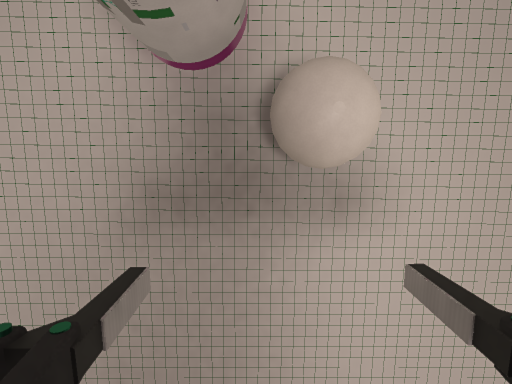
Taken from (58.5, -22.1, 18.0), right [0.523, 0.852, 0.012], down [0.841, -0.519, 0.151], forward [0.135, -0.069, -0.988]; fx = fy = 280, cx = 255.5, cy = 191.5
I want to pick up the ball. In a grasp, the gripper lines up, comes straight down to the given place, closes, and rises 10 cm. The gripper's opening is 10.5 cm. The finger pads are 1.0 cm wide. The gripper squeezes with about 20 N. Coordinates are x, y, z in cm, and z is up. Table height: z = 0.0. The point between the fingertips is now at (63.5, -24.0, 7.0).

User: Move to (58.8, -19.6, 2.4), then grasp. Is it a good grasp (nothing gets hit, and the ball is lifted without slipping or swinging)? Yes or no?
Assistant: Yes
